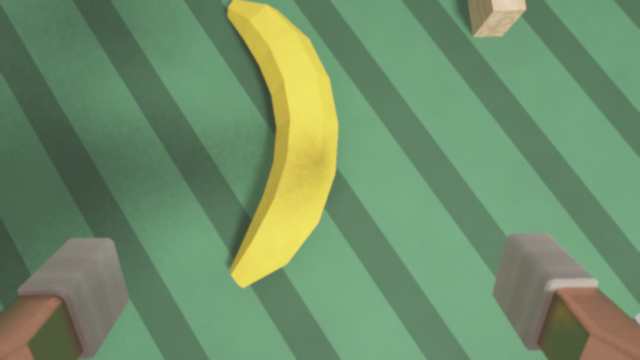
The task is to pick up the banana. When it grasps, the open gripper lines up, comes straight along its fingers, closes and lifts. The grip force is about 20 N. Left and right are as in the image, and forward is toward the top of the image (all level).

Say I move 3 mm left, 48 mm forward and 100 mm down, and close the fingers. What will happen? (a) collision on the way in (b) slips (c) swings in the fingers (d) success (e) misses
d

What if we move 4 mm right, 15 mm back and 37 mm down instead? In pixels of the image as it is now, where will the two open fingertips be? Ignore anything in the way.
(190, 311) and (459, 307)

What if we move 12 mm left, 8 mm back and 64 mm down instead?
(171, 280) and (390, 277)
